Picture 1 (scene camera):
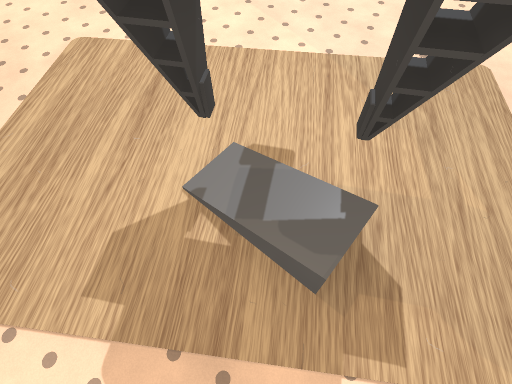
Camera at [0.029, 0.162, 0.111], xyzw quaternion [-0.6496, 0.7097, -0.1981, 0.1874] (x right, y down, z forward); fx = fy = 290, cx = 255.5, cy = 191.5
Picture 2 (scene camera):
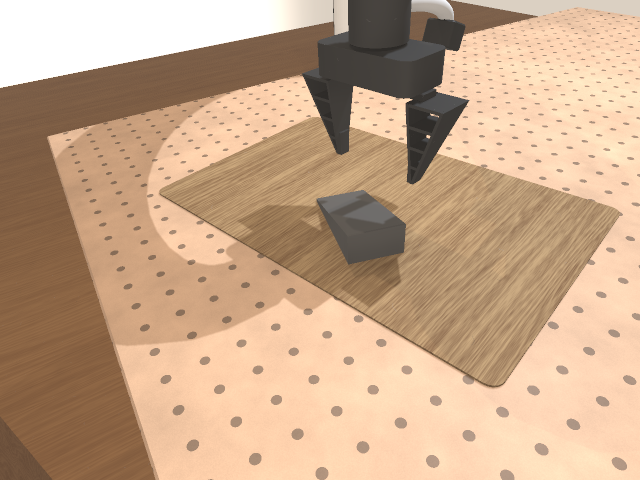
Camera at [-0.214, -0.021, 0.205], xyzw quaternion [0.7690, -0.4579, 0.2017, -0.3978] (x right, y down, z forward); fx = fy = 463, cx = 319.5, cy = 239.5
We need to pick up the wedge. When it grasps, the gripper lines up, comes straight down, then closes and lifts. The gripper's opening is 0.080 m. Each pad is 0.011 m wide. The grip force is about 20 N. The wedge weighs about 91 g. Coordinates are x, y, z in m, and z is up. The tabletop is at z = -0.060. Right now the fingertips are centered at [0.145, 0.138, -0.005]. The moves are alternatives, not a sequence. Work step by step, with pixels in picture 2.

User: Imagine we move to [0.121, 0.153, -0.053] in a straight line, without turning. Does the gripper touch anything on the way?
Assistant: Path of the gripper's tip: [376, 165] to [350, 217]
Height above the table: 0.055 m to 0.007 m
After 0.034 m, a finger hits the wedge at [394, 217].
Answer: Yes

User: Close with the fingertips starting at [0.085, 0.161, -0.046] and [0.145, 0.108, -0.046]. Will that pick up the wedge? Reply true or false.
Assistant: Open fingertips: [325, 228] and [403, 209]
Their height above the table: 0.014 m
Way in: clear.
The fingers overlap it by 0.009 m from their tips.
Width at the pads: 0.053 m
Once gripped, the pads press on it head-on.
Weight: about 91 g
Center of mass: [361, 224], 0.002 m horizontally from the middle of where it's gripped
The pads can hold that.
Answer: true

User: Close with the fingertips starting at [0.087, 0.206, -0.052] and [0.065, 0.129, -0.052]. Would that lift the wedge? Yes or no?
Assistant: Open fingertips: [287, 221] and [347, 256]
Their height above the table: 0.008 m
Way in: a finger hits the wedge at [347, 236].
Answer: No

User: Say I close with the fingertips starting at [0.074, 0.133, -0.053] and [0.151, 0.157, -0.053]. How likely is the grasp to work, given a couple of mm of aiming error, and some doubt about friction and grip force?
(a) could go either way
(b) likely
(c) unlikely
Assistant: Open fingertips: [348, 249] and [360, 201]
Their height above the table: 0.007 m
Way in: a finger hits the wedge at [352, 233].
Answer: c

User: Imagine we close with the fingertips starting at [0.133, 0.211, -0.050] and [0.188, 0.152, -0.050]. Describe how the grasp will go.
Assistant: Open fingertips: [307, 195] and [379, 183]
Their height above the table: 0.010 m
Way in: clear.
Between the pads: nothing. They close 0.005 m short of it.
Answer: The fingers miss it, and close on air.
